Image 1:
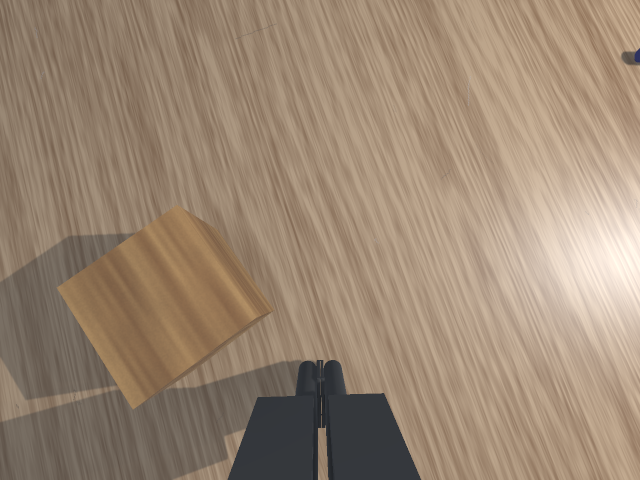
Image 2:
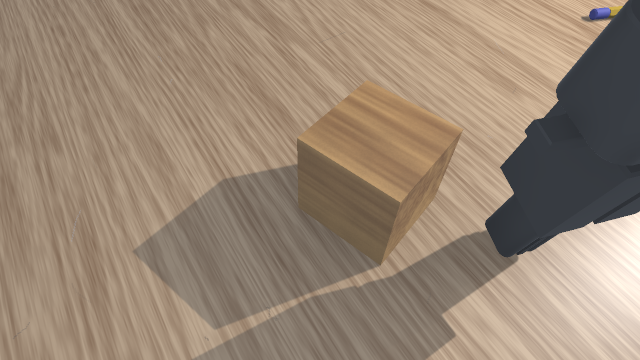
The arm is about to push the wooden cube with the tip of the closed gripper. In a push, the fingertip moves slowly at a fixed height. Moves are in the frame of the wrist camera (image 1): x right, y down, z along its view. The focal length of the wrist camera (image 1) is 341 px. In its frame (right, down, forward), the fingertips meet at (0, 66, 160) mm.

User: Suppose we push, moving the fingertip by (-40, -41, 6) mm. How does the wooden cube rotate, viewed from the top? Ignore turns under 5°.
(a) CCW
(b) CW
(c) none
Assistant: a

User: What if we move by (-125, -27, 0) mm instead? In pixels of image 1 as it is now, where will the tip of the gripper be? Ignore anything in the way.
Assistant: (53, 324)
